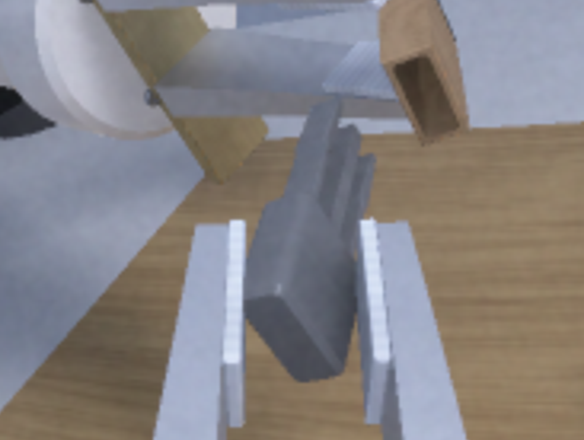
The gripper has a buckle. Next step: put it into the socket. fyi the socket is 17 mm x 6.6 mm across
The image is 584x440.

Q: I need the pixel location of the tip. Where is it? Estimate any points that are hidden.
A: (344, 133)
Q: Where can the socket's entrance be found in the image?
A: (427, 98)
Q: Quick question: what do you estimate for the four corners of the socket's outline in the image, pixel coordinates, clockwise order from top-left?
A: (390, 66), (427, 53), (461, 128), (426, 140)
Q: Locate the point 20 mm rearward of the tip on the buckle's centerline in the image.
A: (324, 209)
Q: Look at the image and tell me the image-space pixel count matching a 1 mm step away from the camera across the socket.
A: 4.8
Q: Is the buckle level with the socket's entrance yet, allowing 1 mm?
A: Yes
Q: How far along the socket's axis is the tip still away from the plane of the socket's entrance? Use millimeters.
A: 1 mm
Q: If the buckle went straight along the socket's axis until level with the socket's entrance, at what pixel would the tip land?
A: (344, 129)
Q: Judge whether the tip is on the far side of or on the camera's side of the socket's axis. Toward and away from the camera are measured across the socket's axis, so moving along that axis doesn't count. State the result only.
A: Far side
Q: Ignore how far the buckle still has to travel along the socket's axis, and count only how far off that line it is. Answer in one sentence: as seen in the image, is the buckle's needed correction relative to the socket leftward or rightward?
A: Its needed correction is rightward.
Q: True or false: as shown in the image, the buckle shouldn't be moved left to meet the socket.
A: True
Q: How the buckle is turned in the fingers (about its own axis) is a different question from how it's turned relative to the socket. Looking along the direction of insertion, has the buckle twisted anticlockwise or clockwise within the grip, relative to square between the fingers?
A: anticlockwise
